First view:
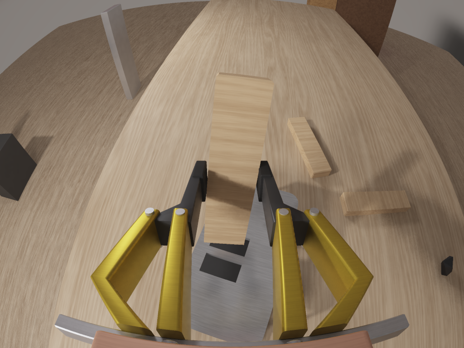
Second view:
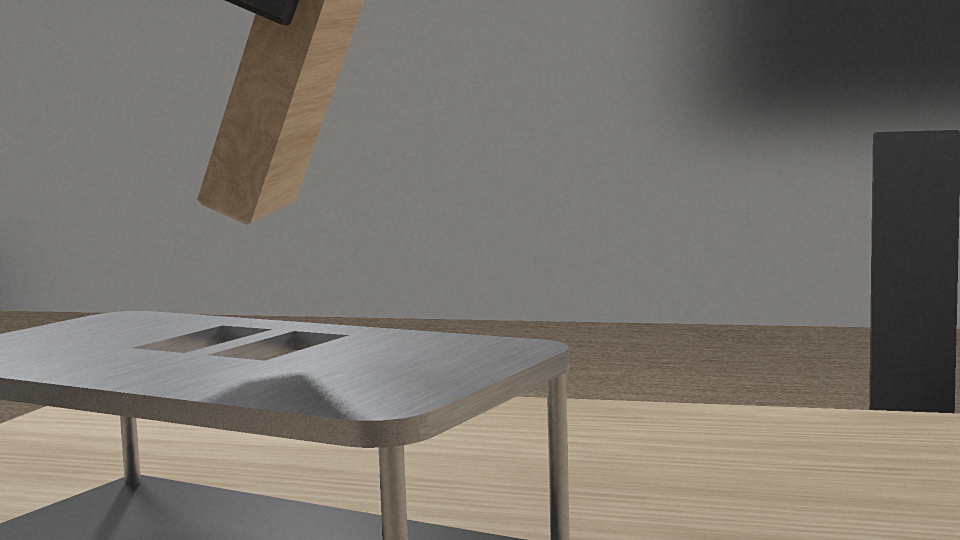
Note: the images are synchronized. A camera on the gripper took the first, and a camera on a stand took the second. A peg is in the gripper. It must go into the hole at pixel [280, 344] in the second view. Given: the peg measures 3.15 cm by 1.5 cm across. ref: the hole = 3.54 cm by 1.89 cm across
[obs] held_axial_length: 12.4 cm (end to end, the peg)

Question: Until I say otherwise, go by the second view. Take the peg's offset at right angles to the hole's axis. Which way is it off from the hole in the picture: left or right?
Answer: Left
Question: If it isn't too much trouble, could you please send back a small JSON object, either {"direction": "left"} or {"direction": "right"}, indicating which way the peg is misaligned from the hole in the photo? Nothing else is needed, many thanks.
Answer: {"direction": "left"}
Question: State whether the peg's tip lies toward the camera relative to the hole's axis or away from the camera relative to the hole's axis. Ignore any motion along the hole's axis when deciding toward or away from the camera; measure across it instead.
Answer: Away
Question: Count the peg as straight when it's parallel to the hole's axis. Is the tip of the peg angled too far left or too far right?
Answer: Too far left
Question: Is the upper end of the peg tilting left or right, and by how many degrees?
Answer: Right, 20 degrees
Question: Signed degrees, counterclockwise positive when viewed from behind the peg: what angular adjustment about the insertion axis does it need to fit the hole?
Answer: -18
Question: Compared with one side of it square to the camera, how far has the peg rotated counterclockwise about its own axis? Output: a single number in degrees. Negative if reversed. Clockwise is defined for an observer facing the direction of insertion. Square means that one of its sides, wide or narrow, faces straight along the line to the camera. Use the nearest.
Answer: -18
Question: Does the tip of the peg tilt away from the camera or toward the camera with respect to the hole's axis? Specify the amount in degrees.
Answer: 16° away
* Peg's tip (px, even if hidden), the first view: (223, 238)
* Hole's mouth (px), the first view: (229, 242)
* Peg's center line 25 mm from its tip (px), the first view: (226, 214)
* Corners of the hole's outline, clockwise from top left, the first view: (215, 228), (250, 239), (244, 256), (209, 245)
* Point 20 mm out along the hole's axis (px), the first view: (229, 235)
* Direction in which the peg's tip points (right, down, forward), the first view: [-0.11, 0.86, 0.49]
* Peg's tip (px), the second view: (247, 204)
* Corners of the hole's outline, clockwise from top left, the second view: (206, 355), (294, 330), (349, 335), (264, 360)
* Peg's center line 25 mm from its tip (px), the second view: (276, 116)
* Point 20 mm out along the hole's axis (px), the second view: (276, 269)
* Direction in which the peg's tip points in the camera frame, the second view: [-0.36, 0.88, 0.30]
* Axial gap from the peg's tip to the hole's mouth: 36.8 mm
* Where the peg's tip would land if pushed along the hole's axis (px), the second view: (255, 341)
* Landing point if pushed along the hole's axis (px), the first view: (225, 251)
